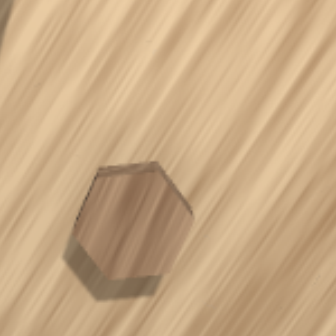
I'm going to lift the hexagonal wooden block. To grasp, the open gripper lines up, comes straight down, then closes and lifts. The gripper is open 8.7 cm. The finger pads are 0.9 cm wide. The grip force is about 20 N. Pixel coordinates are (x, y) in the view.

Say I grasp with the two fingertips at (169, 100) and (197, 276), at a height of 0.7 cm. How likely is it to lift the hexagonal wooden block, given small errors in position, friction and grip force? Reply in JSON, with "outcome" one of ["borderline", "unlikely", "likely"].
{"outcome": "unlikely"}
